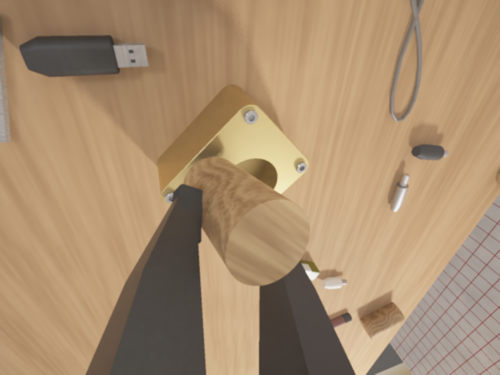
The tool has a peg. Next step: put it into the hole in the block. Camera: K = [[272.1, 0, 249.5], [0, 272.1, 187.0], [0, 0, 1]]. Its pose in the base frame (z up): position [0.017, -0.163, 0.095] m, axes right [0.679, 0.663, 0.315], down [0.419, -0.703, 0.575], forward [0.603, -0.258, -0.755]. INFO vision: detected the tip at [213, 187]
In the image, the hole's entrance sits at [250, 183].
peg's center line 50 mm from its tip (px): [266, 240]
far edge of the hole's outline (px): [258, 203]
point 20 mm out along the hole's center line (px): [264, 208]
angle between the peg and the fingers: 41°
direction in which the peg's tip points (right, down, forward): [-0.43, -0.32, 0.85]
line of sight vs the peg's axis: 26°
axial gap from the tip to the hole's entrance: 9 mm
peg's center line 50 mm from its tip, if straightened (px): [247, 278]
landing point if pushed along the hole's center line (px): [209, 176]
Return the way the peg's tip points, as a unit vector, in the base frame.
[0.09, -0.28, -0.96]
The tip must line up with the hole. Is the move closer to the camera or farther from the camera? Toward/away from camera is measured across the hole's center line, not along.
farther
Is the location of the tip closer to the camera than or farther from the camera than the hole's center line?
closer
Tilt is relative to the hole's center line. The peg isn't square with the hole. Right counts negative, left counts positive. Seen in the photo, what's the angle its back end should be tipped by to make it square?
12°
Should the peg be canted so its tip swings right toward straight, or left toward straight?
Right
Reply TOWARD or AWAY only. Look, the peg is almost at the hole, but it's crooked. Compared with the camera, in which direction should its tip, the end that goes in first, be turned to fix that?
TOWARD
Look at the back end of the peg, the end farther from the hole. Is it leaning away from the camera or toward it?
Toward it
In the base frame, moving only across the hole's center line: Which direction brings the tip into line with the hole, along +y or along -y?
+y
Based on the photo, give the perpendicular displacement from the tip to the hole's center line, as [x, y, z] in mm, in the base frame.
[21.4, 8.0, 0.0]
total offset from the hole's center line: 23 mm
